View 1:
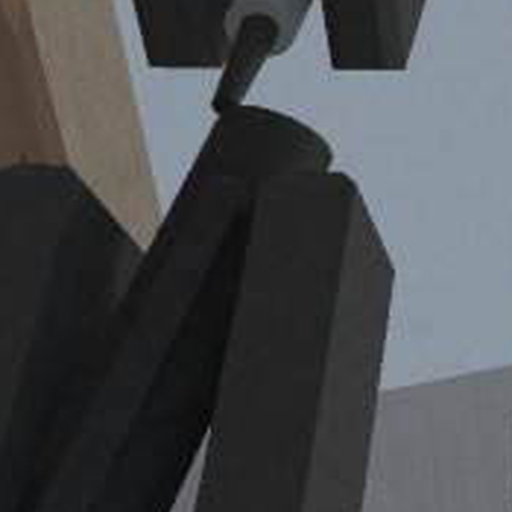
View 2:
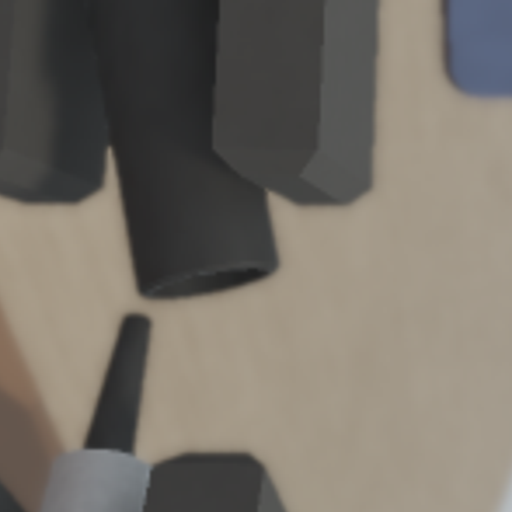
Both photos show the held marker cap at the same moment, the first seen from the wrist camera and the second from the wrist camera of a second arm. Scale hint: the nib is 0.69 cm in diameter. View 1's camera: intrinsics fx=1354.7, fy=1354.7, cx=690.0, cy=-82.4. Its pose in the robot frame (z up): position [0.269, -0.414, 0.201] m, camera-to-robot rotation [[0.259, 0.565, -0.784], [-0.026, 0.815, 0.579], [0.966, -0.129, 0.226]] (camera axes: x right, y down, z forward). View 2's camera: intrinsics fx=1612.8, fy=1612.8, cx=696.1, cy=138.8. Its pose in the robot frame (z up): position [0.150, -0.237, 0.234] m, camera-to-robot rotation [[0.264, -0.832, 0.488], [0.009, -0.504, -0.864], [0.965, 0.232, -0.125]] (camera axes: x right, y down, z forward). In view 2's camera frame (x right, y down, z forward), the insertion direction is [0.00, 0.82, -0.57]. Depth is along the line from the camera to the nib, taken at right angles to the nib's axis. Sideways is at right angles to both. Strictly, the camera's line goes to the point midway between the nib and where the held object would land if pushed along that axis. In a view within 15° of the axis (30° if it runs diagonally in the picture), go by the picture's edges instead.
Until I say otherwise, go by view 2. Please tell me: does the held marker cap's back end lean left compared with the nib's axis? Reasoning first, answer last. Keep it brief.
Leading end at [210, 284]
10 mm back along its center line: [184, 143]
If it were straight, that would be at [234, 160]
The difference has a component of 52.8 px left
At about 14.93 px/mm, that's 52.8 / 14.93 = 3.5 mm
Its back end leans asin(3.5 / 10) = 20° that way, so its leading end points right
Answer: Yes
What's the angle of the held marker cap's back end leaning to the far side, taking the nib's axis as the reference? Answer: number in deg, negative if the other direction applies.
-17
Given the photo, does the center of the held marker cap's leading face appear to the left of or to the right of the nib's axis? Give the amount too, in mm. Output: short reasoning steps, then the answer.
Leading end at [210, 284], nib at [137, 319]
Gap along the axis ≈ 2.1 mm
Pushed straight on, it lands at [205, 312]
Its miss has a component of 64.7 px right
Scale that way ≈ 15.59 px/mm
Offset = 64.7 / 15.59 = 4.2 mm
Answer: Right, 4.2 mm
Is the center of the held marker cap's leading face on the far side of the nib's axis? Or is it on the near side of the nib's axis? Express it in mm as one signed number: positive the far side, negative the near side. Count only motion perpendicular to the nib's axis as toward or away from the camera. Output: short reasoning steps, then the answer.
View 2: leading end at [210, 284], nib at [137, 319]
View 1: leading end at [277, 134], nib at [224, 106]
Let g be the gap along the axis, d the offset away from view 2's camera, and s the offset to the right in view 2
s ≈ 4.2 mm
In view 2 it looks 3.1 mm out along the axis: 0.9 g - 0.45 d + 0.01 s = 3.1
In view 1 it looks 4.7 mm across the axis (right is positive): -0.73 d + 0.69 s = 4.7
Solving: g = 2.2 mm, d = -2.5 mm
Answer: -2.5
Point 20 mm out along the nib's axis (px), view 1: [137, 293]
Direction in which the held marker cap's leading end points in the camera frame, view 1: [0.25, -0.78, 0.58]
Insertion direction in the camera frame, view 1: [0.00, -0.52, 0.86]
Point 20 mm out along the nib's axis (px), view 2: [190, 79]
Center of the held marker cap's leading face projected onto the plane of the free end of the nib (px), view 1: [284, 117]
